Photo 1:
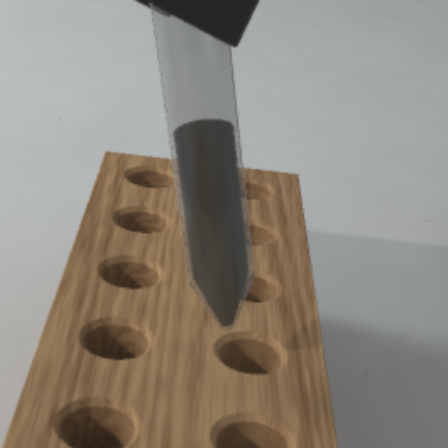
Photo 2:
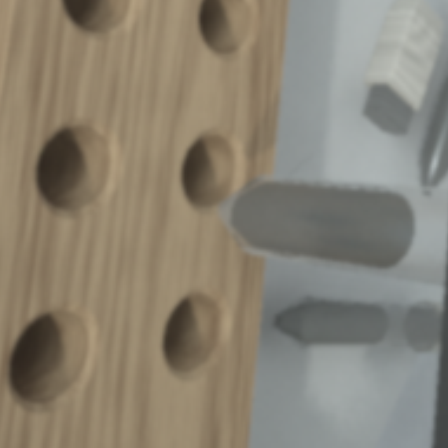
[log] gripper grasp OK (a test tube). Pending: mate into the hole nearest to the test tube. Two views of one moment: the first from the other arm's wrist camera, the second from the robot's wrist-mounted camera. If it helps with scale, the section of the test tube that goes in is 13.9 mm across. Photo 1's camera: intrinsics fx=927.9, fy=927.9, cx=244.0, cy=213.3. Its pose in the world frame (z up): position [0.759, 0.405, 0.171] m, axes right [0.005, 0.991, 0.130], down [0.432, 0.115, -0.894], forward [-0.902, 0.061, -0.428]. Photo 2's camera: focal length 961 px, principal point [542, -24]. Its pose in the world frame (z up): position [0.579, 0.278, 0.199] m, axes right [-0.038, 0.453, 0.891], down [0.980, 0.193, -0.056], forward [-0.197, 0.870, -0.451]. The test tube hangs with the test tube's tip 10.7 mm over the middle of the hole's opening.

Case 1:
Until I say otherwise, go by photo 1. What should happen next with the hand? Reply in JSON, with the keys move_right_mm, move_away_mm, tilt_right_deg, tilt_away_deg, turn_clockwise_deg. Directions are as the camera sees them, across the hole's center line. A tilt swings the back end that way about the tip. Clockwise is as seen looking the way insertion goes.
{"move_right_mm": 6.1, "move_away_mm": 7.5, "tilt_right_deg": 13, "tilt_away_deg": 2, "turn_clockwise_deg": 0}
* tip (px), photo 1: [227, 325]
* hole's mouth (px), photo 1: [251, 352]
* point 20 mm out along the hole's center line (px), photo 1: [263, 276]
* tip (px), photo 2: [225, 210]
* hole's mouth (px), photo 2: [214, 170]
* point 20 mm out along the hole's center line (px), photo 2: [292, 174]
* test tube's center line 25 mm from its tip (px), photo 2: [307, 220]
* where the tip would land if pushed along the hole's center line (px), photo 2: [184, 207]
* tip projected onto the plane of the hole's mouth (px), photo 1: [221, 366]
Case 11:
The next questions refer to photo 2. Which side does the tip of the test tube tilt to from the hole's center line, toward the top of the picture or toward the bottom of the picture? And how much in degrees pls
up, 1°
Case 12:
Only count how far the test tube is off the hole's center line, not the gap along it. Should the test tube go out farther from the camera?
Yes
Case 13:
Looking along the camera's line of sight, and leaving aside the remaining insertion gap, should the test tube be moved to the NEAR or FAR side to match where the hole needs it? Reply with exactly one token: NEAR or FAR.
FAR
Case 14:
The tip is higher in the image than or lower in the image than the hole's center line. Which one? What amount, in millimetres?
lower, 7.2 mm
